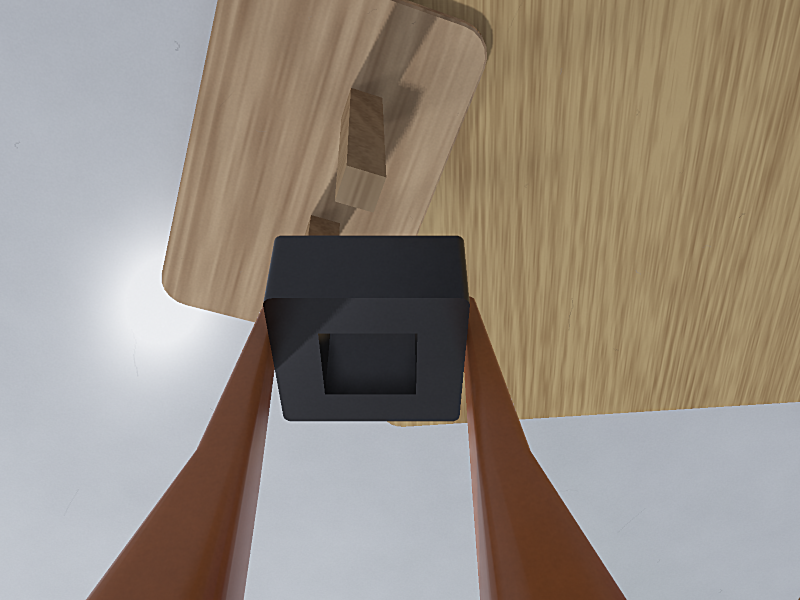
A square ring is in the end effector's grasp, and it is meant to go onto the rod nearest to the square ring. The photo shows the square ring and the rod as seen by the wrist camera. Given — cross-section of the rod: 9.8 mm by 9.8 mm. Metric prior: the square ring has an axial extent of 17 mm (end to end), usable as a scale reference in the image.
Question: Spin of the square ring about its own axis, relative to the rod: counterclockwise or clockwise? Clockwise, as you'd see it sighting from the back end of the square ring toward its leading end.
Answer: counterclockwise
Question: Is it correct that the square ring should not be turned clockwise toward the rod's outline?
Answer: No
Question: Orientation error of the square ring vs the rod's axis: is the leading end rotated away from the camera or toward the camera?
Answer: toward
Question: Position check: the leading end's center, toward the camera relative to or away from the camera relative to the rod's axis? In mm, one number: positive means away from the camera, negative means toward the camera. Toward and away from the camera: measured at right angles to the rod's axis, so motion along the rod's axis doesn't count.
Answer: 5.4
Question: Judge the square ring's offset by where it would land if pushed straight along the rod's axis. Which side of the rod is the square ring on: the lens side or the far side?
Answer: the far side
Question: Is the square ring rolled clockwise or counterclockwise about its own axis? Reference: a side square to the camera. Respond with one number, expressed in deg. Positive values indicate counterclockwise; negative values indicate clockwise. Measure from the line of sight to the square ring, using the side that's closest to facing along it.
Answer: 3
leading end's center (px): [371, 301]
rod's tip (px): [360, 189]
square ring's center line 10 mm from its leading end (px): [370, 338]
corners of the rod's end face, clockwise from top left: [346, 165], [386, 177], [373, 212], [334, 201]
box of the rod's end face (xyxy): [334, 165, 386, 212]
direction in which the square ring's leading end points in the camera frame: [0.00, -0.71, 0.70]
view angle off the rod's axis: 25°
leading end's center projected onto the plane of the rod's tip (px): [370, 209]
